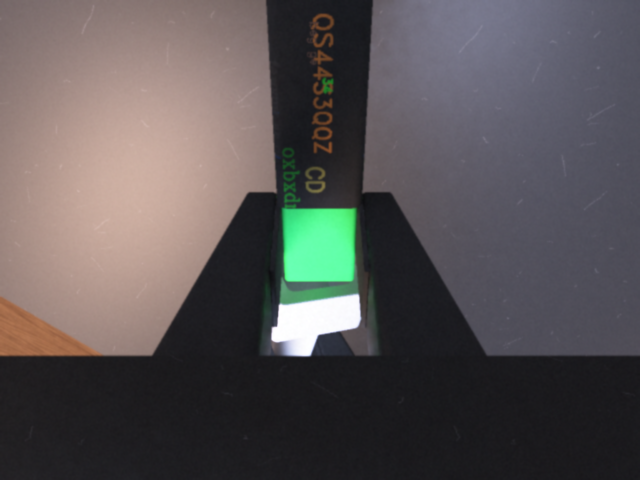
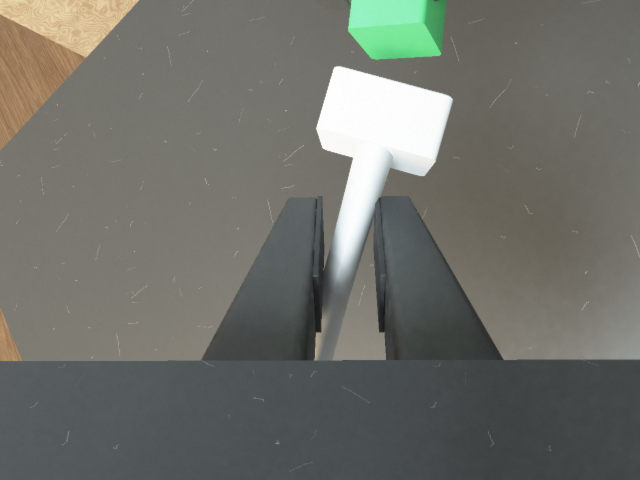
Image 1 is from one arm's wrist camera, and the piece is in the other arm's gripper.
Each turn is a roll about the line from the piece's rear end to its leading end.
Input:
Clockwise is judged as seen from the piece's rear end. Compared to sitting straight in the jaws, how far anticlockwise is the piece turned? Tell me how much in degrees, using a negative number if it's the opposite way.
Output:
1
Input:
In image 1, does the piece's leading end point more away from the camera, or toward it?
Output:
Toward
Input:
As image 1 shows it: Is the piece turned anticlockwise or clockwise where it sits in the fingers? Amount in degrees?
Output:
Clockwise, 1 degree
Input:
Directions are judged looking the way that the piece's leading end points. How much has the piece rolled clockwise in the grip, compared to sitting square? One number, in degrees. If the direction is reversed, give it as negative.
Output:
-1
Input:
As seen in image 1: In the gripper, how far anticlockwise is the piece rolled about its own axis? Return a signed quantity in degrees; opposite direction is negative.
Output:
-1
